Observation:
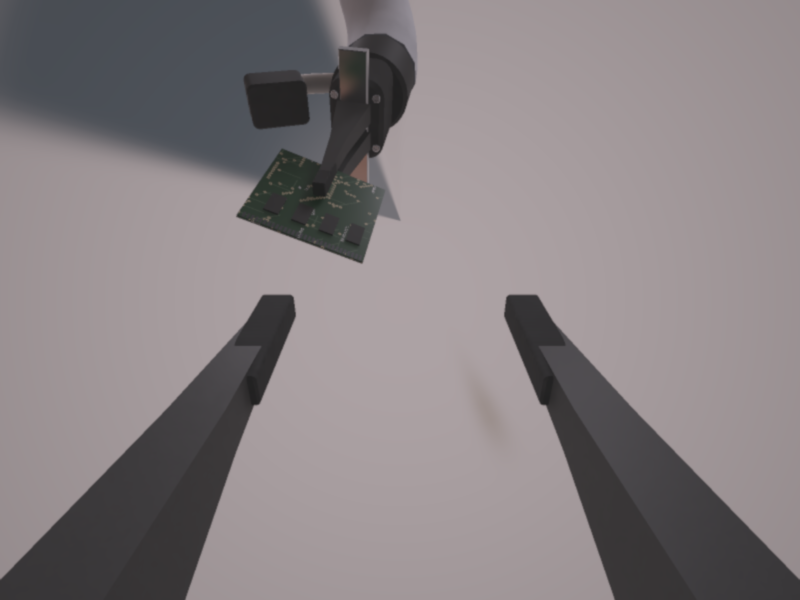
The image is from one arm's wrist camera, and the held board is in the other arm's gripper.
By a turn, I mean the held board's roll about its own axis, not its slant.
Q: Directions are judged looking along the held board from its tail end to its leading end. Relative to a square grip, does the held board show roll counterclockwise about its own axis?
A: yes
